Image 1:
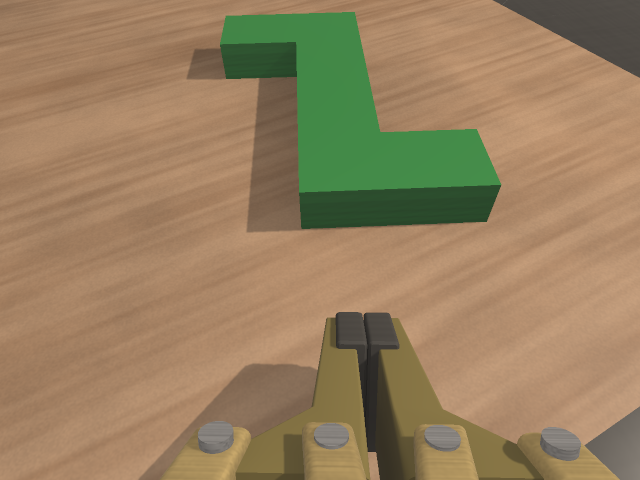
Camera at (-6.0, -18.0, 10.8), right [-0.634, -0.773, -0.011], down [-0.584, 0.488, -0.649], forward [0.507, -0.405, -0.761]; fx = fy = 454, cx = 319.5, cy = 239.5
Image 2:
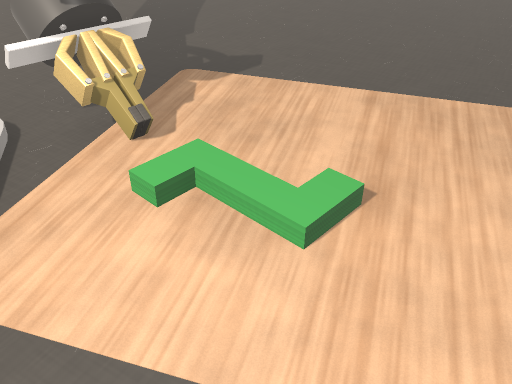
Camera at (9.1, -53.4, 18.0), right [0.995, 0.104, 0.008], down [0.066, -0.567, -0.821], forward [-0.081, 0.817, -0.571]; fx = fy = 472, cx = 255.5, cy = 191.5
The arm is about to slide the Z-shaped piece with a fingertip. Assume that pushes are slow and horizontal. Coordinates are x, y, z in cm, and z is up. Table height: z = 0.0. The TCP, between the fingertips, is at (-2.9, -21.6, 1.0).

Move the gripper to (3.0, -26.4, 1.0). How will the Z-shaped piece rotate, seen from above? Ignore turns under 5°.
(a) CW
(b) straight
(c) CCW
b

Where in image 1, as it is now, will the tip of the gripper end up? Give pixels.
(345, 152)
